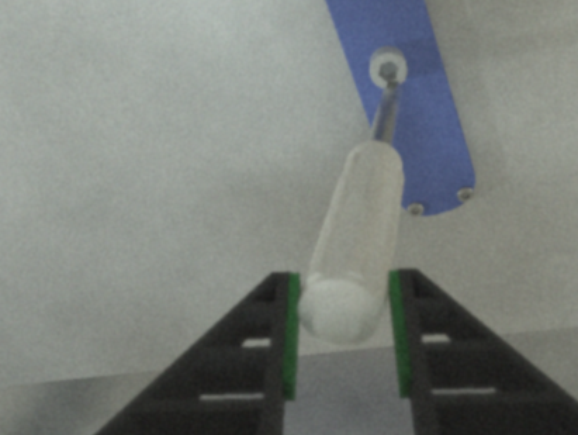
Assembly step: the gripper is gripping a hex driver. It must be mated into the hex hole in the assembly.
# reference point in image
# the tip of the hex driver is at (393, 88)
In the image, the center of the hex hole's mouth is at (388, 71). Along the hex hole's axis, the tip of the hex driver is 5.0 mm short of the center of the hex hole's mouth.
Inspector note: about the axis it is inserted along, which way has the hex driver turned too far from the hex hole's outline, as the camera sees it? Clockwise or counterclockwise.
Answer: clockwise

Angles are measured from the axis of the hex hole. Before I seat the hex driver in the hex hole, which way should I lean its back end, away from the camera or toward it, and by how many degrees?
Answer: Away from the camera, by 2 degrees.

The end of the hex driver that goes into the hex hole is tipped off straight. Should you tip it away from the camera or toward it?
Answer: toward

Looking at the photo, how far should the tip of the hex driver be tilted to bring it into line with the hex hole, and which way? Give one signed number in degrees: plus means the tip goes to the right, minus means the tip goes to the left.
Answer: -7°

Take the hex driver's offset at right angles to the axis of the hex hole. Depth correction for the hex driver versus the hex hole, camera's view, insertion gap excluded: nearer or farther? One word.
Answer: nearer

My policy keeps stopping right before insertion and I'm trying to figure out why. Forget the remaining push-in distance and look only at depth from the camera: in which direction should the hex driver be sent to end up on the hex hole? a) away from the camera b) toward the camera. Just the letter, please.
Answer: b

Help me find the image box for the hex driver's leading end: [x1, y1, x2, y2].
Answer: [383, 80, 402, 97]

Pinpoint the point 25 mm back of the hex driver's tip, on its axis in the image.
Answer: (387, 114)

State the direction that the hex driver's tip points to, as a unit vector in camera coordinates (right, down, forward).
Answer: [0.14, -0.47, 0.87]

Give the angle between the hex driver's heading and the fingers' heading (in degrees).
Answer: 10

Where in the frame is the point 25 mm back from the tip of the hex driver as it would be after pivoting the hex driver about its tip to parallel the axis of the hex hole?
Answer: (397, 115)

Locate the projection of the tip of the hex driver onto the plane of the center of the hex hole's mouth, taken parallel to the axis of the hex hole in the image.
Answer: (392, 84)
